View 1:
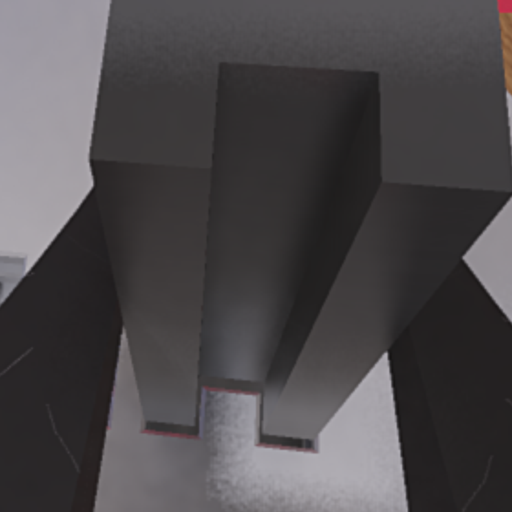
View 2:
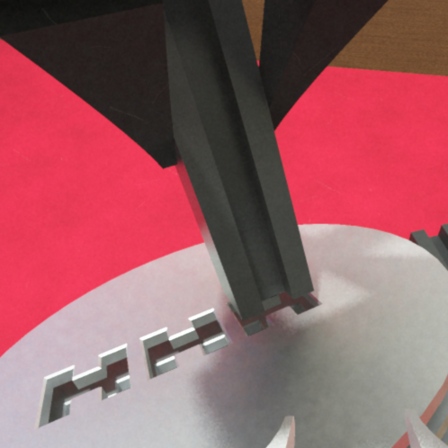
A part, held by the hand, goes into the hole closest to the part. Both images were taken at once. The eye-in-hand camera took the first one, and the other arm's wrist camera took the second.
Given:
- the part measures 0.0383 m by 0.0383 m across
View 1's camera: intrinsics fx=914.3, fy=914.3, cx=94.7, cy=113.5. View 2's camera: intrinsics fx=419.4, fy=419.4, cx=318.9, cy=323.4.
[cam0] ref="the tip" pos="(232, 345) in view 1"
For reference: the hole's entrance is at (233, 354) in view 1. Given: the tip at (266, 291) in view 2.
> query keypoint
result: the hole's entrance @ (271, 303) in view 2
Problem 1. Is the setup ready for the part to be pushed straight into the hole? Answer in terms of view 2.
Yes. It's lined up and straight, so slide it straight in.
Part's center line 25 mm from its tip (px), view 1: (238, 317)
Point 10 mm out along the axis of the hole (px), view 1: (235, 344)
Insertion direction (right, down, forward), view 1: [0.08, 0.47, 0.88]
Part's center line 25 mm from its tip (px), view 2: (252, 247)
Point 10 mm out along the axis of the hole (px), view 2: (266, 287)
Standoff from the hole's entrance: 8.1 mm
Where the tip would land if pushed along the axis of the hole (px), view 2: (270, 304)
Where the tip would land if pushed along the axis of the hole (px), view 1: (231, 354)
